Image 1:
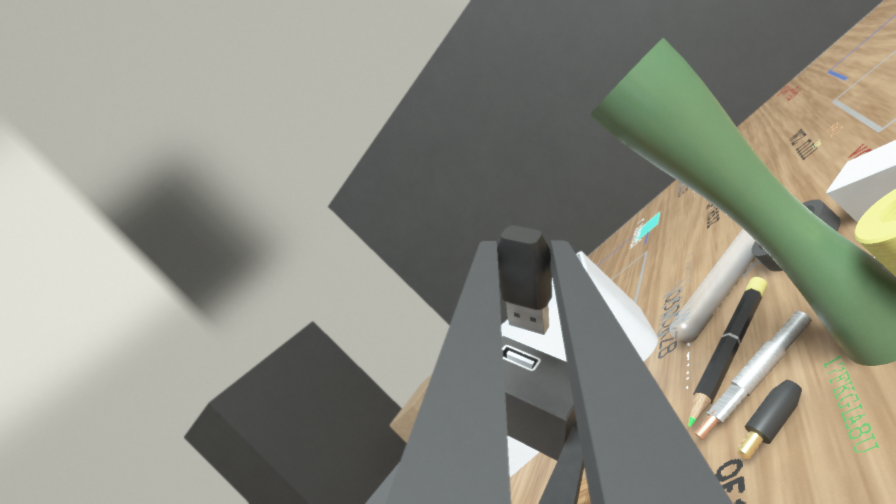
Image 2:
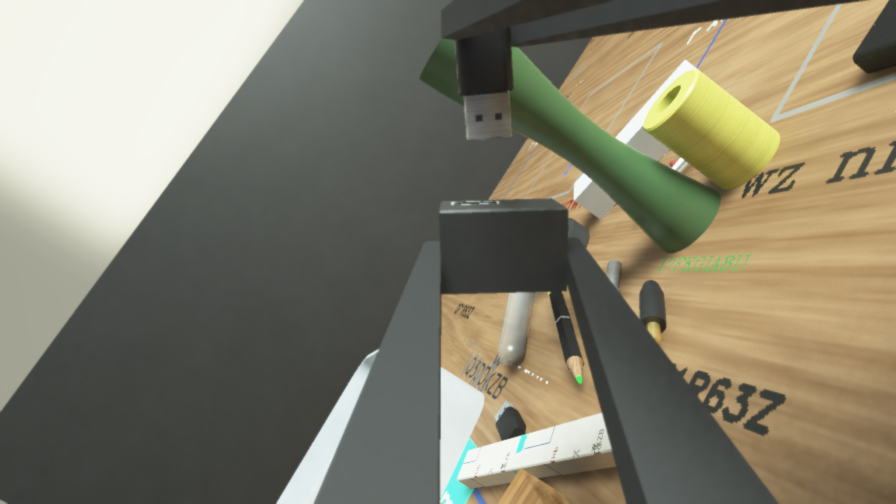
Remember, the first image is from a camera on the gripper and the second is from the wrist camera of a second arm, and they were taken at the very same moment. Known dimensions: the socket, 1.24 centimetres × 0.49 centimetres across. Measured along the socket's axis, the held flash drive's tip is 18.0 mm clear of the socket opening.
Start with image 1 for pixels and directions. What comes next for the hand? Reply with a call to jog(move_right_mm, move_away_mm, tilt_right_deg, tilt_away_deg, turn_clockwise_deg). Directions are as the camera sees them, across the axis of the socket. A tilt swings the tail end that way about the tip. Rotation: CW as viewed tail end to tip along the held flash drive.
jog(-3.0, 3.3, 4, 1, 4)
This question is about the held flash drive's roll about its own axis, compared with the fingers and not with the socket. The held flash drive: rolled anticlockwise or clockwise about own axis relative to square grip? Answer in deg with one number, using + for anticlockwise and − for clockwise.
-28.0
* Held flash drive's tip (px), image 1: (529, 325)
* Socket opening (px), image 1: (519, 357)
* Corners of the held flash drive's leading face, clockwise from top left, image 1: (514, 316), (550, 326), (544, 336), (508, 325)
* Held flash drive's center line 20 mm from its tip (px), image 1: (524, 276)
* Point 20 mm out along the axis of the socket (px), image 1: (519, 313)
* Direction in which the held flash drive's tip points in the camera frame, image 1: [0.15, 0.79, 0.59]
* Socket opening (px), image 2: (475, 202)
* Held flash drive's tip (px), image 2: (489, 138)
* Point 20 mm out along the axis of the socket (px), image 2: (473, 131)
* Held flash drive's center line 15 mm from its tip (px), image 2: (485, 81)
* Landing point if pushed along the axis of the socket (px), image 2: (489, 203)
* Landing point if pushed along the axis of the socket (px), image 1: (528, 365)
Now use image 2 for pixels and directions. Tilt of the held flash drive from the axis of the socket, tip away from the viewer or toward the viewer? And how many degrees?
3.1° away
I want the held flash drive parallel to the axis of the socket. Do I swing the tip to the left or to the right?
Left
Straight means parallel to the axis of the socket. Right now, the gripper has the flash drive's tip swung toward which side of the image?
Right
